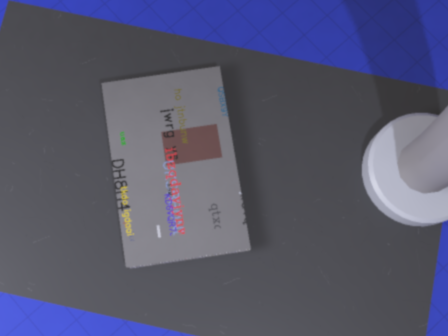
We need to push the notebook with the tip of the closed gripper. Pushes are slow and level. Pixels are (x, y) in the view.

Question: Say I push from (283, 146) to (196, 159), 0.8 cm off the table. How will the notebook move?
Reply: It slides along with almost no turn.
